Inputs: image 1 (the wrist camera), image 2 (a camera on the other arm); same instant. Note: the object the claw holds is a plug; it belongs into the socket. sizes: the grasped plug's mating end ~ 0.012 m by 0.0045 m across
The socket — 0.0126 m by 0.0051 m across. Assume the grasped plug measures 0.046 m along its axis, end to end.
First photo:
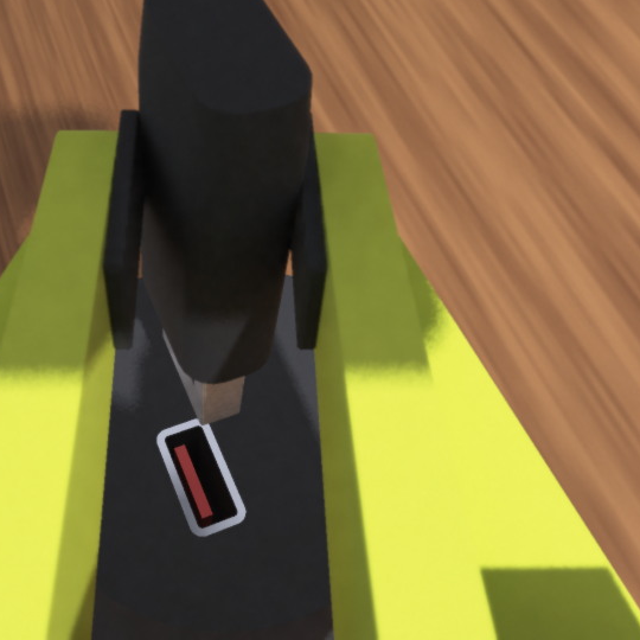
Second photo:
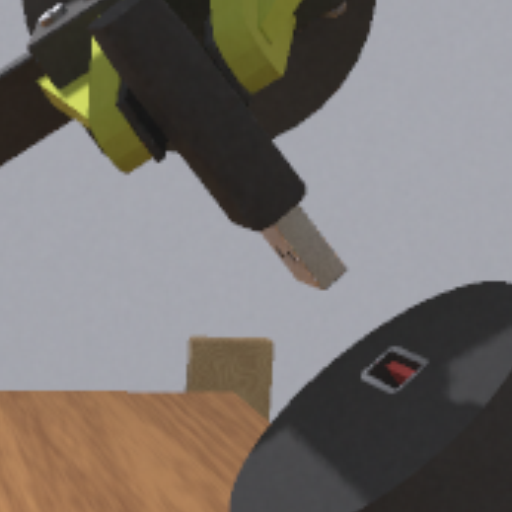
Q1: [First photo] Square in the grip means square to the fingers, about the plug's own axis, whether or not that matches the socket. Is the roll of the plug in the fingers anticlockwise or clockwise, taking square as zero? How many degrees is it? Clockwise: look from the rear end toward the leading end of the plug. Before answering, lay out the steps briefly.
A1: Across its leading end, its midline runs from (180, 380) to (219, 367)
Square in the fingers, that would run from (179, 373) to (220, 374)
So it's rolled about 22° anticlockwise
Answer: 22° anticlockwise

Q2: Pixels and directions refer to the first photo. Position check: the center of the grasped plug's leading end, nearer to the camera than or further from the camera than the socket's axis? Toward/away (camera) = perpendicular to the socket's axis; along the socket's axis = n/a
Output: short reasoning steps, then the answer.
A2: The first photo: leading end at (200, 373), socket at (200, 475)
The second photo: leading end at (322, 275), socket at (393, 369)
Let g be the gap along the axis, d the offset away from the first photo's camera, and s the offset to the right in the first photo
s ≈ -0.9 mm
In the first photo it looks 10.6 mm out along the axis: 0.41 g + 0.91 d + 0.01 s = 10.6
In the second photo it looks 15.7 mm out along the axis: 0.94 g - 0.34 d + 0.09 s = 15.7
Solving: g = 18.1 mm, d = 3.5 mm
Answer: further

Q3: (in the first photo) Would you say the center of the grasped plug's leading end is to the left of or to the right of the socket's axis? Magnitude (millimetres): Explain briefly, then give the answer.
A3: Leading end at (200, 373), socket at (200, 475)
Gap along the axis ≈ 18.2 mm
Pushed straight in, it lands at (194, 448)
Its miss has a component of 7.7 px to the left
Scale that way ≈ 8.14 px/mm
Offset = 7.7 / 8.14 = 0.9 mm
Answer: 0.9 mm left

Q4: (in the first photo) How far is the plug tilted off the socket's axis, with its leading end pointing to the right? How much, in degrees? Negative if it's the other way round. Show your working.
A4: Leading end at (200, 373)
30 mm back along its center line: (213, 190)
If it were straight, that would be at (213, 189)
The difference has a component of 0.0 px to the left
At about 11.94 px/mm, that's 0.0 / 11.94 = 0.0 mm
Its rear end leans asin(0.0 / 30) = 0° that way
Answer: 0
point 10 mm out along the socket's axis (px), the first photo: (203, 437)
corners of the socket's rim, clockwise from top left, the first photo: (163, 437), (200, 424), (239, 514), (199, 530)
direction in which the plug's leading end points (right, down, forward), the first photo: [-0.08, 0.65, 0.76]
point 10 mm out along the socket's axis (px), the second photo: (352, 314)
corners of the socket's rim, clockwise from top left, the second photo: (365, 373), (390, 350), (423, 365), (396, 389)
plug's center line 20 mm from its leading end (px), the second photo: (236, 161)
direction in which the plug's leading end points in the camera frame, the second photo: [0.59, 0.80, 0.15]
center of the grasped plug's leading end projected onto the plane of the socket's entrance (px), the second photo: (399, 376)

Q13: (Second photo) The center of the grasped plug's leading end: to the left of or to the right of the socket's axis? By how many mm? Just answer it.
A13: 0.0 mm
